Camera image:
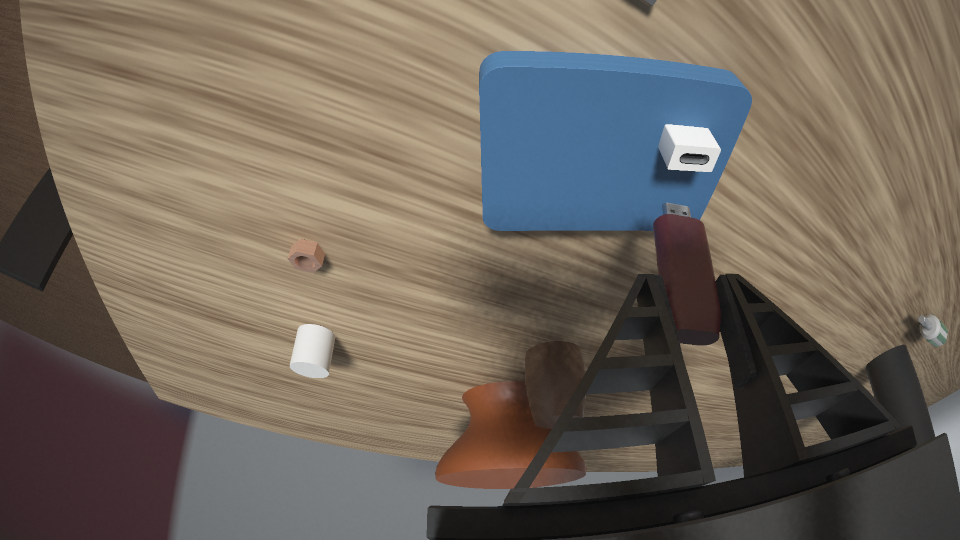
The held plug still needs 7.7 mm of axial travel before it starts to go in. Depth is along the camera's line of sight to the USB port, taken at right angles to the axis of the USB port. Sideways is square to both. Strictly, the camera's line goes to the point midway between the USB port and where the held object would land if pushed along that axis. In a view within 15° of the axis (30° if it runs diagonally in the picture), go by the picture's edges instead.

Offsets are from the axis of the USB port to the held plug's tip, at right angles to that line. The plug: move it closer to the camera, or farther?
Closer

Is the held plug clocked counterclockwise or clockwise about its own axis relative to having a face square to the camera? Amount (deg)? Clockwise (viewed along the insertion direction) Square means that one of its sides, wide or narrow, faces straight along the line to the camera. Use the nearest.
clockwise, 27 degrees

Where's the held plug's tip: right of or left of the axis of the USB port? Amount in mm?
left, 10.8 mm

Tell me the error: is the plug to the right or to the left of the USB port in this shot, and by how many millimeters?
To the left, 10.8 millimeters

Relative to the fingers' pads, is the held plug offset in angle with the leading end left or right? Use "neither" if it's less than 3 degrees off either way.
right

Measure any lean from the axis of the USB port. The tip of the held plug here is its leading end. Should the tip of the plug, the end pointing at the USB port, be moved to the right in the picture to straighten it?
No

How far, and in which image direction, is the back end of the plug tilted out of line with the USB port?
8° to the left

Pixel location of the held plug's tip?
x=675, y=206

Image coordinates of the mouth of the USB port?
x=694, y=159

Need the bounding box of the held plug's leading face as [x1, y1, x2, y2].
[661, 202, 689, 211]

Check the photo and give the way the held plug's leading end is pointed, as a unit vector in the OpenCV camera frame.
[0.17, -0.80, 0.58]

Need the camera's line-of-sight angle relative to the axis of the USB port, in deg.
46 degrees

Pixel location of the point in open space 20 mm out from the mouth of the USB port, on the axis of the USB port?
x=720, y=211

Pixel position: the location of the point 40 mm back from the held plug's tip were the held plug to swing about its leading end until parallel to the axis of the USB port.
x=719, y=334

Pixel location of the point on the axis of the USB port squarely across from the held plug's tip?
x=704, y=177

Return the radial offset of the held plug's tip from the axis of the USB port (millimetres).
12.4 mm
